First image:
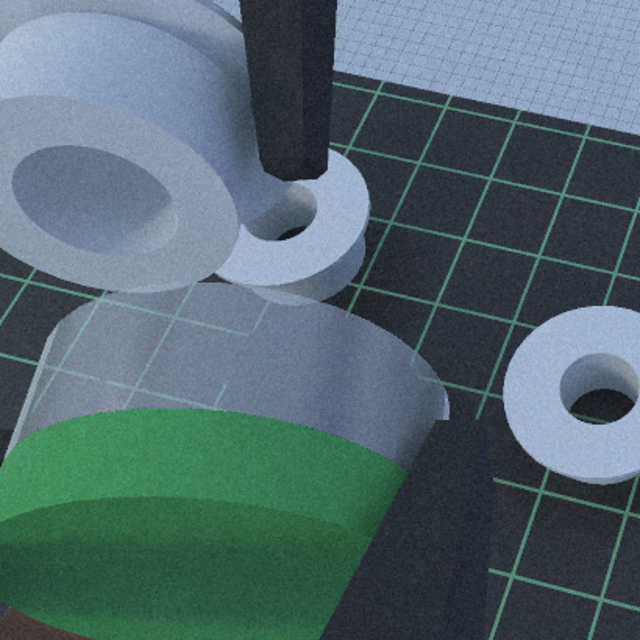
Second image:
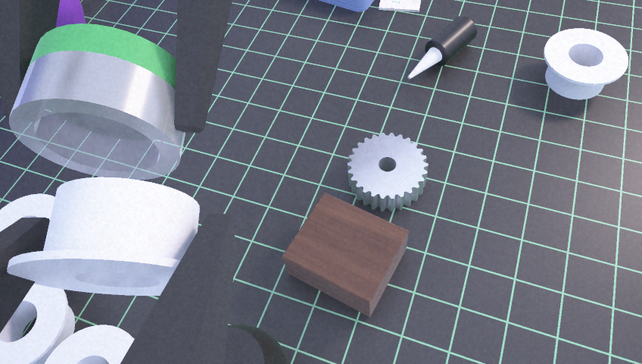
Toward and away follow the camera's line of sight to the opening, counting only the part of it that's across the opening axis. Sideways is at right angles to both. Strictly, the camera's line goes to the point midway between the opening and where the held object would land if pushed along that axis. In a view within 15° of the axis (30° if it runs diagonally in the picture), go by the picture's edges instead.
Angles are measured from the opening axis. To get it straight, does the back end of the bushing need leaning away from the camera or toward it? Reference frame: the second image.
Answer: Toward the camera
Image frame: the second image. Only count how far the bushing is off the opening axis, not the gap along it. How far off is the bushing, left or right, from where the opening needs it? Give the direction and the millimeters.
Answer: 12.8 mm right
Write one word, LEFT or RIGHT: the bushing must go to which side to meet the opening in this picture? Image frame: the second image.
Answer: LEFT
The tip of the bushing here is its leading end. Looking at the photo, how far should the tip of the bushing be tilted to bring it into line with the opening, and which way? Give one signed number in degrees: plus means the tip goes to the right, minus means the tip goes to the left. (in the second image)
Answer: 4°
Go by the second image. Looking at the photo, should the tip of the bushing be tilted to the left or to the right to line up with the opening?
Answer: To the right.
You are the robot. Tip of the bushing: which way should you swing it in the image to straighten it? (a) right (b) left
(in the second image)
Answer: a
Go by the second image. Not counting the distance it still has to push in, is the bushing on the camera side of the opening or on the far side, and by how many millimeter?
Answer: On the camera side, 23.1 mm.
